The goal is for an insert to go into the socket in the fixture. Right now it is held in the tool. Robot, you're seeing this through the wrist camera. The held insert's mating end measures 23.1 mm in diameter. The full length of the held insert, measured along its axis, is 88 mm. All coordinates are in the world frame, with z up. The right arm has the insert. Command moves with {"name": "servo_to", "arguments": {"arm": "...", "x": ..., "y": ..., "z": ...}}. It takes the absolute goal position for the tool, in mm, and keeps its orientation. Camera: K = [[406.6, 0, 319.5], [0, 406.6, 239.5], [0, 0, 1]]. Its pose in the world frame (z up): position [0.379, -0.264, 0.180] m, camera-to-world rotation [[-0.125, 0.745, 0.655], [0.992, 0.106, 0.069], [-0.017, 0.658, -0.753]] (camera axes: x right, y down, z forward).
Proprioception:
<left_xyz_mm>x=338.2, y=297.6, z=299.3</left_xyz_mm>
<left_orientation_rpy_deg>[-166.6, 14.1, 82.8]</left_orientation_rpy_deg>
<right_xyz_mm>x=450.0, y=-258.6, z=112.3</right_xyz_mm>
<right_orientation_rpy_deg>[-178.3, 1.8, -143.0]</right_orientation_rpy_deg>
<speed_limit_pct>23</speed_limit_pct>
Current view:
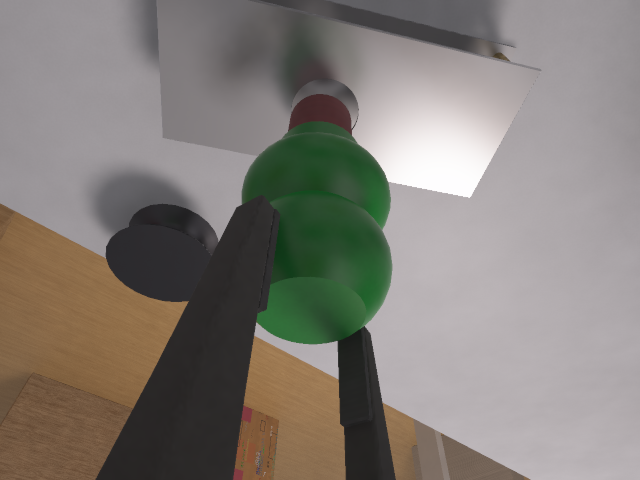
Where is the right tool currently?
x=450.0, y=-258.6, z=112.3
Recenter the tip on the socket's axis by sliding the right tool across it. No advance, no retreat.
{"name": "servo_to", "arguments": {"arm": "right", "x": 449.2, "y": -257.1, "z": 112.3}}
